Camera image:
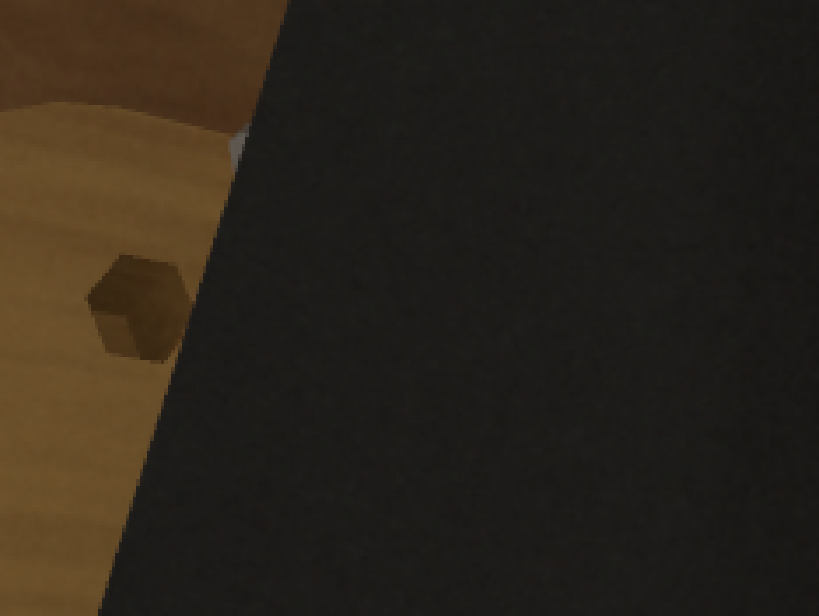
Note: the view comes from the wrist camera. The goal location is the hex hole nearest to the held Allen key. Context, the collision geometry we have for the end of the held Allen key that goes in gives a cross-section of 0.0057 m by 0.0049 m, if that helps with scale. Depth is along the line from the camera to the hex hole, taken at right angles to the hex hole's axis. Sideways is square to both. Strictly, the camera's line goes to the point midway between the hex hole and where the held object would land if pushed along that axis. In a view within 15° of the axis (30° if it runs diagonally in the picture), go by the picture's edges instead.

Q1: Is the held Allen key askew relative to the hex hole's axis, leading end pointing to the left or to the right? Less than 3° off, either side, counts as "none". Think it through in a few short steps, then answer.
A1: Leading end at (263,168)
10 mm back along its center line: (403,105)
If it were straight, that would be at (356,72)
The difference has a component of 56.6 px to the right
At about 19.89 px/mm, that's 56.6 / 19.89 = 2.8 mm
Its rear end leans asin(2.8 / 10) = 16° that way, so its leading end points to the left
Answer: left
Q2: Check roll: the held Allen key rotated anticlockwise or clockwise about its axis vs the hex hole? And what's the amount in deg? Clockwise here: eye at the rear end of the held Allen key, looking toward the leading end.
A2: 7° clockwise
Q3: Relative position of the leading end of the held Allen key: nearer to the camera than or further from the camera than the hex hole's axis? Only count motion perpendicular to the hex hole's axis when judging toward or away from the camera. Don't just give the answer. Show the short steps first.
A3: Leading end at (263,168), hex hole at (142,308)
Gap along the axis ≈ 11.3 mm
Pushed straight in, it lands at (169,263)
Its miss has a component of 50.1 px further from the camera
Scale that way ≈ 17.08 px/mm
Offset = 50.1 / 17.08 = 2.9 mm
Answer: further
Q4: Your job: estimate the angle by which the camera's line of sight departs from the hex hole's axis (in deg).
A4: 33
